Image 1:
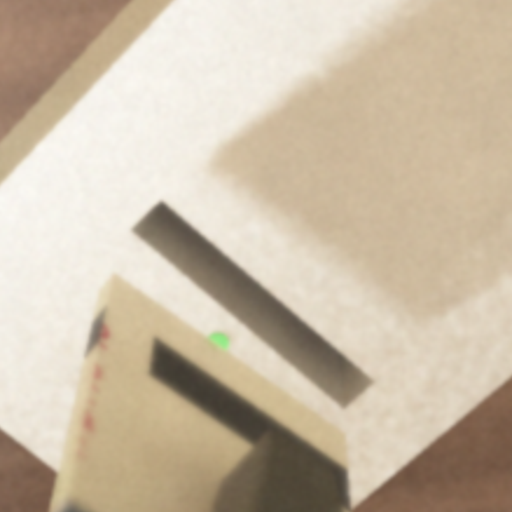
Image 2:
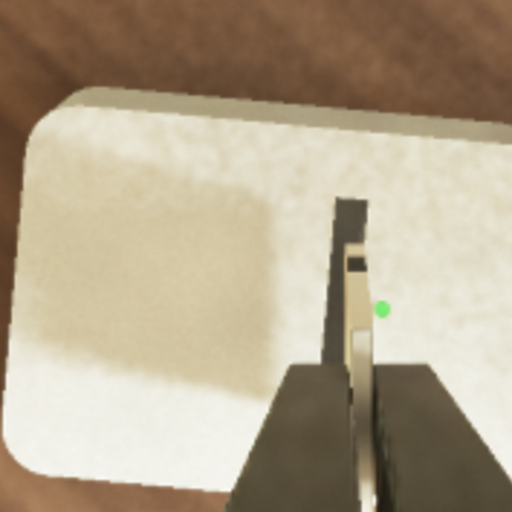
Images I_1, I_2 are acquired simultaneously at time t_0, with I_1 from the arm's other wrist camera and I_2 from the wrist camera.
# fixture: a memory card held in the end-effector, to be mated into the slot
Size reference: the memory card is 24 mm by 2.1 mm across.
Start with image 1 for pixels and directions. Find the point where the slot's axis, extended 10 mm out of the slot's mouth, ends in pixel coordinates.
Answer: (254, 364)
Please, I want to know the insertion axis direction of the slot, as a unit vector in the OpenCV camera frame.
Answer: [0.07, -0.45, 0.89]
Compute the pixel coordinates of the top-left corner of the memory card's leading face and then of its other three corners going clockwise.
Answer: (114, 271), (345, 432), (329, 448), (99, 289)
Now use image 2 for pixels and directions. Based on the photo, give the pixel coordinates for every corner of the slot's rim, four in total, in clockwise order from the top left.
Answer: (335, 197), (368, 200), (349, 413), (316, 410)
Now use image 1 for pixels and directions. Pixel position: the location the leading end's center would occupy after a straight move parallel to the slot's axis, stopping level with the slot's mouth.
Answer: (227, 304)
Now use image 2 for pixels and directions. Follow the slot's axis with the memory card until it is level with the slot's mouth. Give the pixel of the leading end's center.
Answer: (353, 322)
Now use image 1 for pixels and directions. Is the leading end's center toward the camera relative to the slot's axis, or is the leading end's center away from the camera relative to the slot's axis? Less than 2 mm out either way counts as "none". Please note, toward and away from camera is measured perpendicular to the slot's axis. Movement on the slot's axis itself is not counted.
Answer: none
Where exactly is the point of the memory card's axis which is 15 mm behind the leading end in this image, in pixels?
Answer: (218, 462)
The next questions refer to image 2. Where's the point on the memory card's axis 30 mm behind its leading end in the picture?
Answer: (362, 450)
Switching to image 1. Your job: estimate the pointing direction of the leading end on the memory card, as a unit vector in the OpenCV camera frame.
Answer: [0.07, -0.45, 0.89]
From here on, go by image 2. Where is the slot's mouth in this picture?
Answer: (342, 305)
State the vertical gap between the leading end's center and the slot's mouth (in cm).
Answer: 1.02 cm
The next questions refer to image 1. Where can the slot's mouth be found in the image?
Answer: (255, 307)
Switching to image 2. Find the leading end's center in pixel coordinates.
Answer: (355, 348)
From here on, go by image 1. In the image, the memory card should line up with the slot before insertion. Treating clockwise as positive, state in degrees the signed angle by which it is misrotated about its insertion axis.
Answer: -5°
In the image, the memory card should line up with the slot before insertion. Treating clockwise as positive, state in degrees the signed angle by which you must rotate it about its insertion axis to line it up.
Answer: +5°
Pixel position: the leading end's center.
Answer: (224, 361)
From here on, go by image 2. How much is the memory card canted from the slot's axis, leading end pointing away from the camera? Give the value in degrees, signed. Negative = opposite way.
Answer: -1
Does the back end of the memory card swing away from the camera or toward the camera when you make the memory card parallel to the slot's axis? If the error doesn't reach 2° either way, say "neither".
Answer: neither
